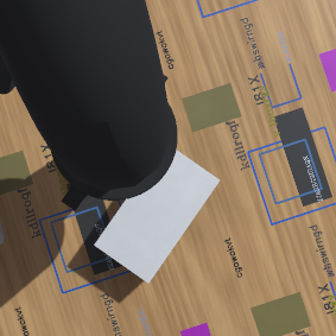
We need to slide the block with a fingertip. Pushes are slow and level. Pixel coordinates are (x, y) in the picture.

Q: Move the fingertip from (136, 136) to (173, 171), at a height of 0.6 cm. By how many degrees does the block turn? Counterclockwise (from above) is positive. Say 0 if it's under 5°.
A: -27
